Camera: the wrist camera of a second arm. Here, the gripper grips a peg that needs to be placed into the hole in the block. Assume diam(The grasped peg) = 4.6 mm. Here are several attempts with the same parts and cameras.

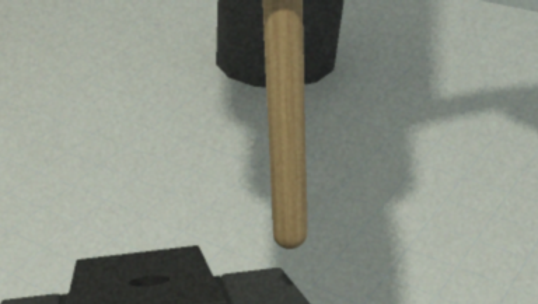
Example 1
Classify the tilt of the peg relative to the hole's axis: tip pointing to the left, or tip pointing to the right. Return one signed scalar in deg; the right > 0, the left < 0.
-0.5
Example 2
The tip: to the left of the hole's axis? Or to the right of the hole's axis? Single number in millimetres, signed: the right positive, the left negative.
20
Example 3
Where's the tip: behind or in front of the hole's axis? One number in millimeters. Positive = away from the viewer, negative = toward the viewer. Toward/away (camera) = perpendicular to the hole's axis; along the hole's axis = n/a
-3
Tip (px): [290, 248]
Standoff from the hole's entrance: 3 mm

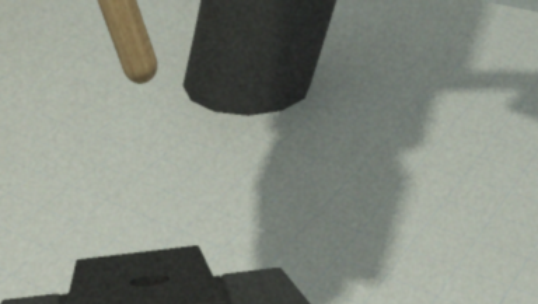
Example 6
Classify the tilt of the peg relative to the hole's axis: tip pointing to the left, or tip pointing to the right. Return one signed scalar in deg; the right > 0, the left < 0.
14.3
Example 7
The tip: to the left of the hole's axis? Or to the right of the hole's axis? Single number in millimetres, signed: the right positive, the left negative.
2
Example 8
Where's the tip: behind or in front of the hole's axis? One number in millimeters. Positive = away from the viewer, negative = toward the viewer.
0
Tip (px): [146, 82]
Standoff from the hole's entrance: 27 mm

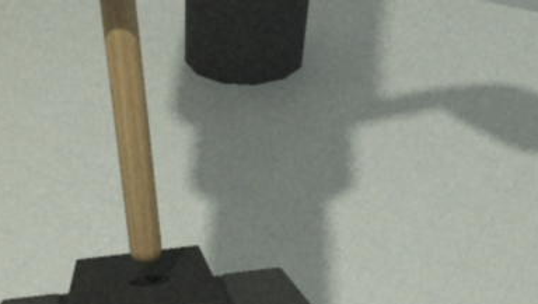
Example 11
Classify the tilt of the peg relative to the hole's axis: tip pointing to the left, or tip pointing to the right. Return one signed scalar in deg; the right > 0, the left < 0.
0.0
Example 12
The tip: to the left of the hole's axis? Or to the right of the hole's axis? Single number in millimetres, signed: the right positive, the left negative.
0
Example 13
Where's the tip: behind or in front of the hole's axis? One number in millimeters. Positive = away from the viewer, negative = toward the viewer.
0
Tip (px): [147, 263]
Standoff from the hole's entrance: 2 mm

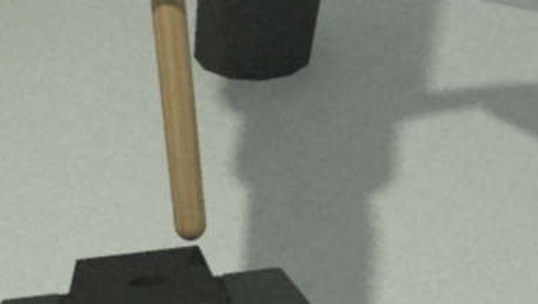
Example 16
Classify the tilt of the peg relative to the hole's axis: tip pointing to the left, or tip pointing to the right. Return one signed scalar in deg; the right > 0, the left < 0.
0.4
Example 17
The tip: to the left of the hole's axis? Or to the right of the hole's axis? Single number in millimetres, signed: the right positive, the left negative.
7
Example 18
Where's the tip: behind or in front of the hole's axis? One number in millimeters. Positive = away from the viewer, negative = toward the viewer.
3
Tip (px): [191, 240]
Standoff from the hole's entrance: 5 mm

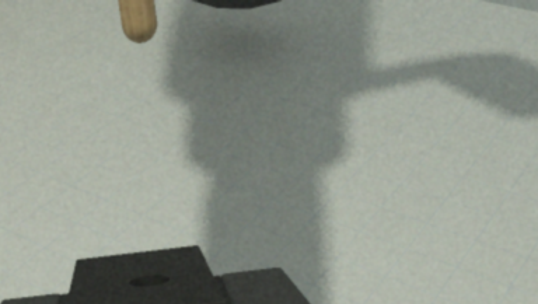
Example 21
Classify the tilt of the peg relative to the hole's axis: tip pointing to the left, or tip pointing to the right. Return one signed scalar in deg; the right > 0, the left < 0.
2.2
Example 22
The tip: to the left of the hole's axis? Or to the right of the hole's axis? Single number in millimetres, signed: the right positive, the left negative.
3
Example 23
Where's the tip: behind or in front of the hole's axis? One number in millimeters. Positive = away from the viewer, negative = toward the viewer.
0
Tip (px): [142, 42]
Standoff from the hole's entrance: 31 mm
